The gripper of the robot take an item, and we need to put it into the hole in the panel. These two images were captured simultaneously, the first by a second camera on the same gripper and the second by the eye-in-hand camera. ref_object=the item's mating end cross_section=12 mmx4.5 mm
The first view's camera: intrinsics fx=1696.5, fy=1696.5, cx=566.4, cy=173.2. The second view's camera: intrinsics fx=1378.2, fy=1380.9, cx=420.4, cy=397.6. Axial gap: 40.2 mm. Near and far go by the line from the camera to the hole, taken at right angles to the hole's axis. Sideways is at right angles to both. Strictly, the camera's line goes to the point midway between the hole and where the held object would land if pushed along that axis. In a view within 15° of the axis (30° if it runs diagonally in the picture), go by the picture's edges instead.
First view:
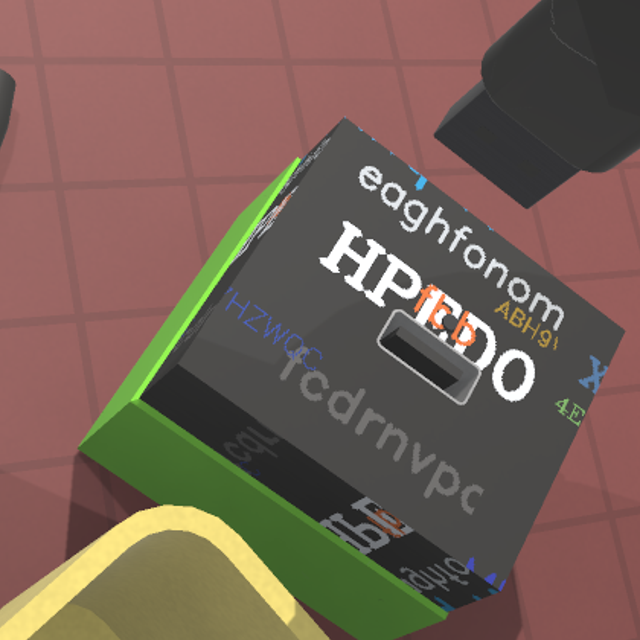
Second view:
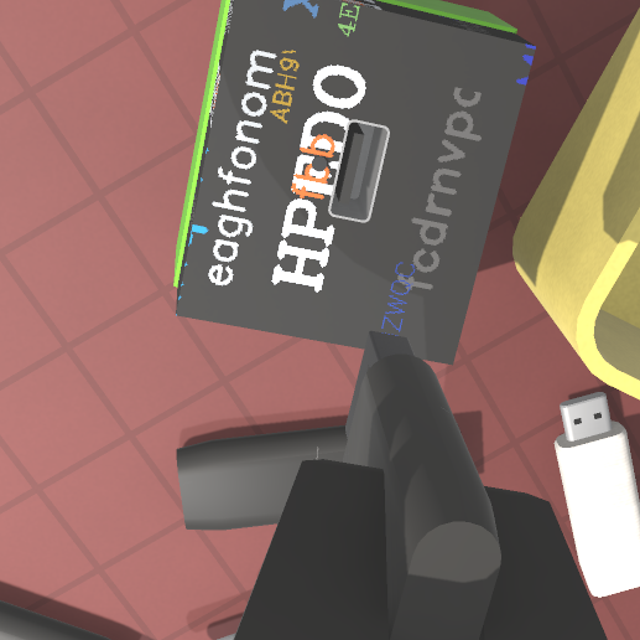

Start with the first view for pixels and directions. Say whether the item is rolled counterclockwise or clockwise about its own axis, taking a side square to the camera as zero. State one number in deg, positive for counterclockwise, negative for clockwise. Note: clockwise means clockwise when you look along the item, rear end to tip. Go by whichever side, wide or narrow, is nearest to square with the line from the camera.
16
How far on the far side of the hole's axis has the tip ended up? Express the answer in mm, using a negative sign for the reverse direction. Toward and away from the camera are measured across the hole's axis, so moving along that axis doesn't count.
-6.1
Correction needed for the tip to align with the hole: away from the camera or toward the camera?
Away
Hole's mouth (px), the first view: (429, 357)
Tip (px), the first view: (488, 158)
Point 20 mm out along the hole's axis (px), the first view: (510, 303)
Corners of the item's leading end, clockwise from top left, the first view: (451, 105), (544, 179), (526, 211), (431, 136)
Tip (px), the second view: (376, 383)
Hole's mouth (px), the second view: (358, 171)
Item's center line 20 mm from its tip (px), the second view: (399, 457)
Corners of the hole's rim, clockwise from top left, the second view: (350, 120), (388, 129), (367, 221), (329, 213)
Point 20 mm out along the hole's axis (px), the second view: (375, 208)
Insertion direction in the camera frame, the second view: [-0.14, -0.37, 0.92]
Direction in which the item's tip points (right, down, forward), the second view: [-0.14, -0.37, 0.92]
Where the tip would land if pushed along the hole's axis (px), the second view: (342, 277)
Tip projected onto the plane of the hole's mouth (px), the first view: (326, 290)
